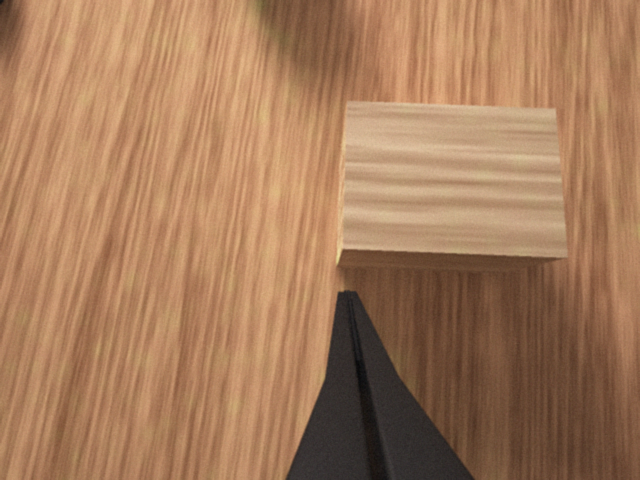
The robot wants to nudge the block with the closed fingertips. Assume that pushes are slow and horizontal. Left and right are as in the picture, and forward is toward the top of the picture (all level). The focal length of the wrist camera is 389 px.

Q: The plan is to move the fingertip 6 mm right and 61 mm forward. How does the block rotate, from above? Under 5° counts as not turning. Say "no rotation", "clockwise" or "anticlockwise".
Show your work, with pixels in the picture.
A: The push goes from [346, 306] to [358, 155].
In the picture, it goes mostly up.
The center of mass is at [432, 197]. Projected to the push's height, it's at [447, 181].
The push's line passes left of the center of mass.
Pushing up, left of the center of mass, turns it clockwise.
Answer: clockwise

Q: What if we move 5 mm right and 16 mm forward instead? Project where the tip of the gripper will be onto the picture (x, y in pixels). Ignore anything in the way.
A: [358, 264]

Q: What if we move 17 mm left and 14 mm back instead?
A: [302, 345]

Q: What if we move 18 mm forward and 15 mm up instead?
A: [348, 253]

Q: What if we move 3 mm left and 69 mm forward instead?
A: [335, 135]

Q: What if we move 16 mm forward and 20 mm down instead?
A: [342, 270]
